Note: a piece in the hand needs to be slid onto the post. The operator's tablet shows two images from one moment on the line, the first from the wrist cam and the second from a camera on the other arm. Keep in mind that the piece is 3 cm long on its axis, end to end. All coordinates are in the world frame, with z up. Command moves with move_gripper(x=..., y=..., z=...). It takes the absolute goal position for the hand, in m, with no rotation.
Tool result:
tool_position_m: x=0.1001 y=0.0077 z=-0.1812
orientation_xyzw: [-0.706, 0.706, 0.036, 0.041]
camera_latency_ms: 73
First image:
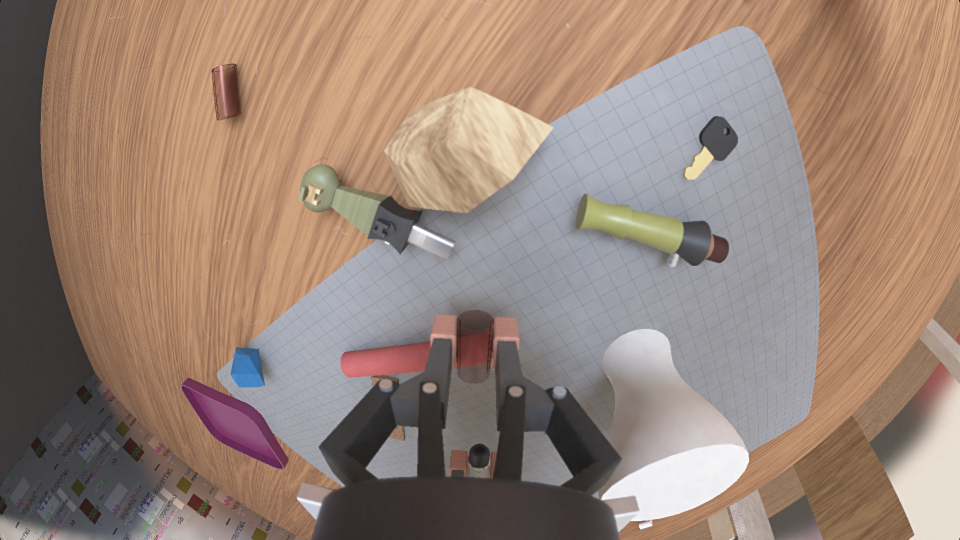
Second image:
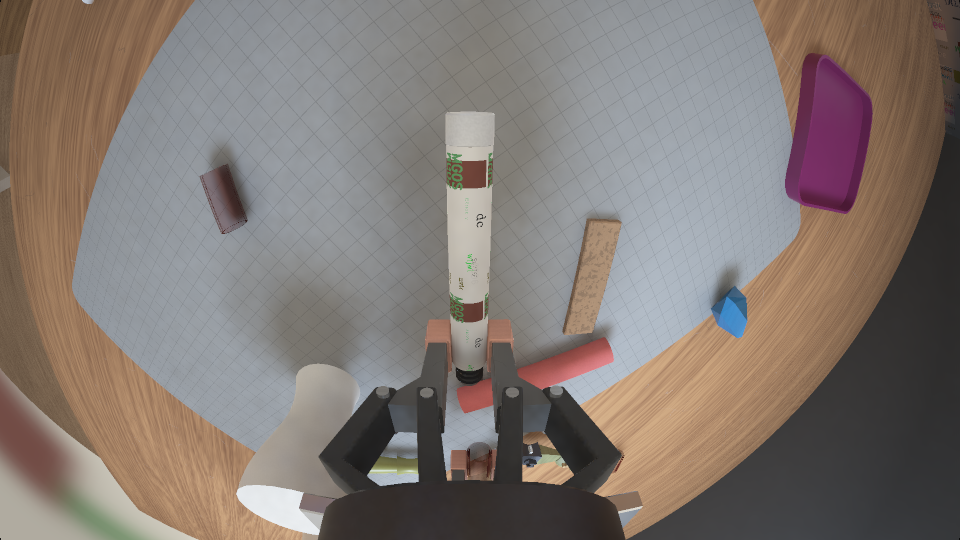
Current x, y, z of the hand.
x=0.1001 y=0.0077 z=-0.1812

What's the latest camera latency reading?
73 ms
